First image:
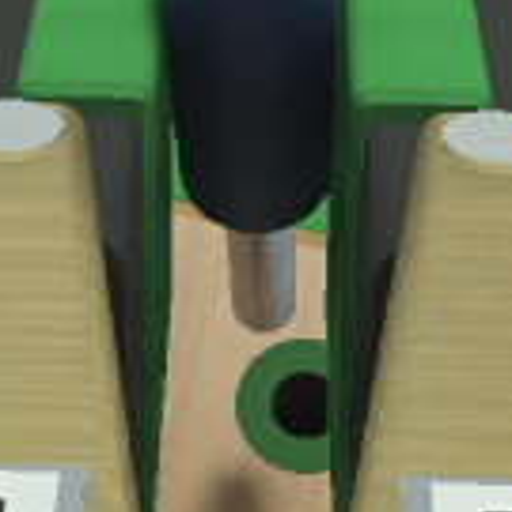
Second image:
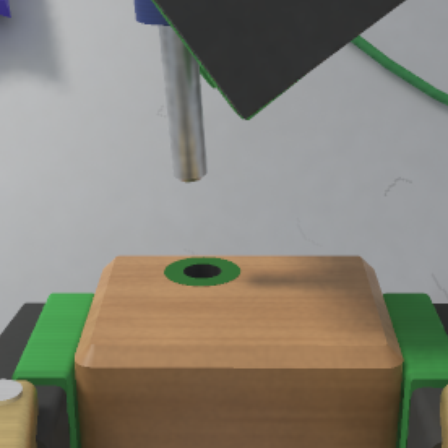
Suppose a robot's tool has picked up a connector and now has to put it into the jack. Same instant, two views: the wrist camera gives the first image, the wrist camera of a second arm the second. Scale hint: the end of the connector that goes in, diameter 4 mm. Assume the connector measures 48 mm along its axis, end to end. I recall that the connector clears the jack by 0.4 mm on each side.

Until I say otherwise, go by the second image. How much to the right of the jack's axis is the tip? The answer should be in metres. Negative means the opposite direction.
-0.0012

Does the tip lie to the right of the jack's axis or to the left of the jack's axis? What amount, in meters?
Left, 0.0012 m

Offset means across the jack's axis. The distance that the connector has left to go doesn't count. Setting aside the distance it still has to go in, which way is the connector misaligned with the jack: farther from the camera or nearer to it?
Nearer
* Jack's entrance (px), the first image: (306, 405)
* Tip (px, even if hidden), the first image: (264, 307)
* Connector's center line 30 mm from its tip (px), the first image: (250, 49)
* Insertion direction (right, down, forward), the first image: [0.02, 0.50, 0.87]
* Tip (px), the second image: (190, 177)
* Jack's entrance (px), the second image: (202, 271)
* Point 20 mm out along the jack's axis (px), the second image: (200, 108)
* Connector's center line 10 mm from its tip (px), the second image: (183, 91)
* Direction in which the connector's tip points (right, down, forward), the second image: [0.08, 0.88, 0.47]
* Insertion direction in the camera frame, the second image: [0.01, 0.90, 0.43]
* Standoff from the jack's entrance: 0.0128 m
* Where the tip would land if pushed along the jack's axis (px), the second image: (192, 281)
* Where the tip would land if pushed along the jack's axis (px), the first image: (261, 378)
